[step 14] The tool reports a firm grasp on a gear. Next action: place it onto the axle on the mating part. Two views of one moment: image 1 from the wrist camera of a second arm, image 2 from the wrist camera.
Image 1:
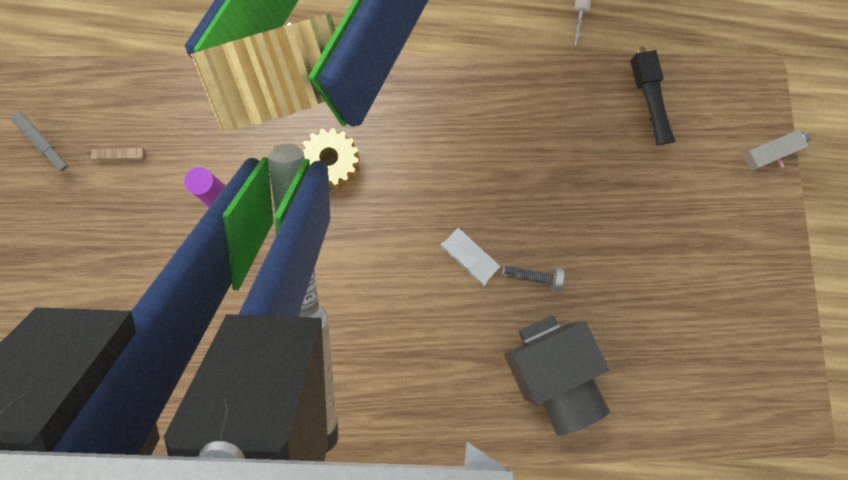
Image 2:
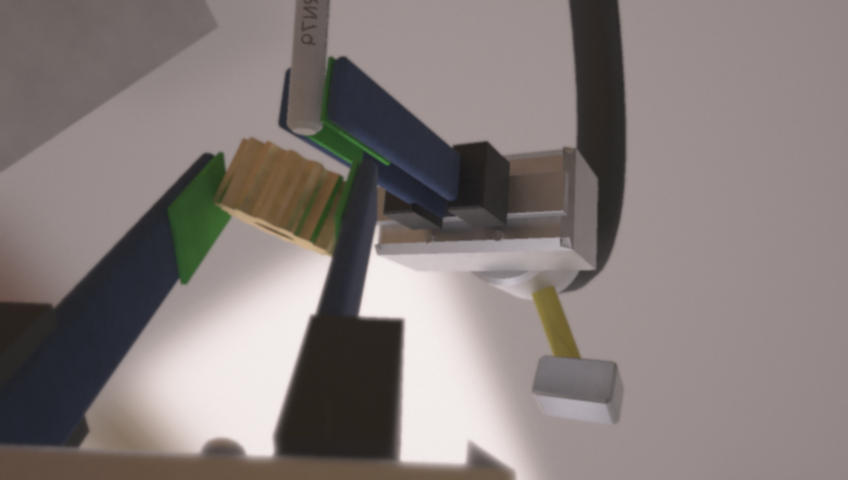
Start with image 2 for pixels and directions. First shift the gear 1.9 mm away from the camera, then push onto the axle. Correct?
No. Tilt the gear's rear end 21 degrees right, pivoting on its leading end. Then make that move, and guide it straight on.
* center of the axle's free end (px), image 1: (285, 148)
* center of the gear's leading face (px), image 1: (287, 107)
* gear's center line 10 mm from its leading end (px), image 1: (274, 70)
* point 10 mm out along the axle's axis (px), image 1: (281, 114)
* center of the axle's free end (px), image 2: (304, 131)
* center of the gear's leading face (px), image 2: (303, 169)
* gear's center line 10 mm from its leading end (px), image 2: (288, 200)
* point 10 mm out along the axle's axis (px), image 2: (302, 165)
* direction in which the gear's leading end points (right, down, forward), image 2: [0.39, -0.91, 0.16]
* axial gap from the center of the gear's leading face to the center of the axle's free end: 11.6 mm
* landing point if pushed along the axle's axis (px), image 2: (306, 129)
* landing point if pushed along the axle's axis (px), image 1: (292, 146)
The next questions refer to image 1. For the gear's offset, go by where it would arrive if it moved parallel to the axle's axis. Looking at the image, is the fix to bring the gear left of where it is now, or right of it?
The fix is to bring it left.
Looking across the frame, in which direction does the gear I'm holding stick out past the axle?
To the right.
